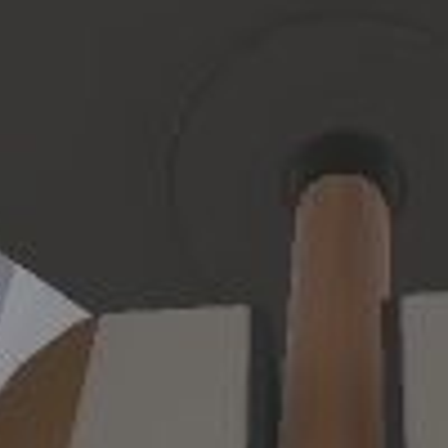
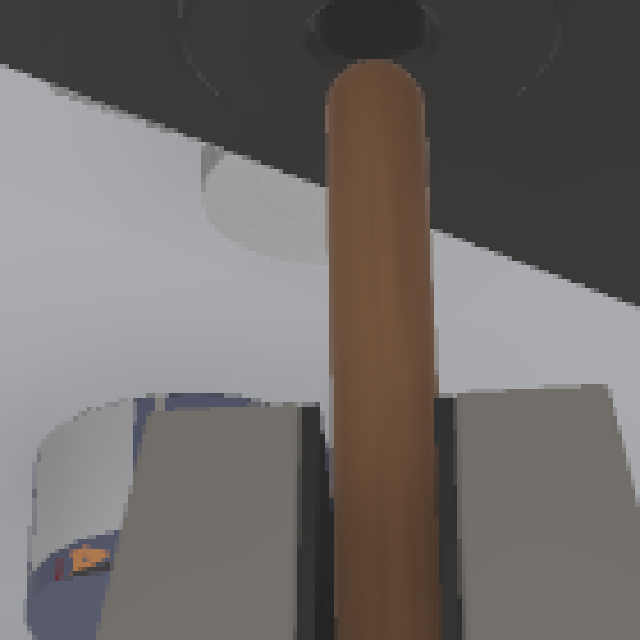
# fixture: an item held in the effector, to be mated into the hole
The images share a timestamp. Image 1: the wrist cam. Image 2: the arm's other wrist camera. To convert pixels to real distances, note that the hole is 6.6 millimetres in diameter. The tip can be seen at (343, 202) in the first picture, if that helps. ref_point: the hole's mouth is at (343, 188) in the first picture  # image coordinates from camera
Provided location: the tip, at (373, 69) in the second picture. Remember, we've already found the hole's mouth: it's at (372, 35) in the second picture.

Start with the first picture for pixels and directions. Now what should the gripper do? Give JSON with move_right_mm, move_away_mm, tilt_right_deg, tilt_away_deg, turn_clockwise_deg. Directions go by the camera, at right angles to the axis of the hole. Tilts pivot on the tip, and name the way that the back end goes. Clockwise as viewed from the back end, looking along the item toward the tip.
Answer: {"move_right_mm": 0.0, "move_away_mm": 0.1, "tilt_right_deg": 0, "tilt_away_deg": 0, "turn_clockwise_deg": 0}
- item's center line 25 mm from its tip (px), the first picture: (336, 400)
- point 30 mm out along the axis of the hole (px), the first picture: (335, 427)
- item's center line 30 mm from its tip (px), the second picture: (390, 580)
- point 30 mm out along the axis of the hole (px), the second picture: (389, 536)
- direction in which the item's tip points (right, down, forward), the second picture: [-0.03, -0.73, 0.68]
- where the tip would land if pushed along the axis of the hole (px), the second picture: (372, 35)
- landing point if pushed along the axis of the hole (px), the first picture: (343, 187)
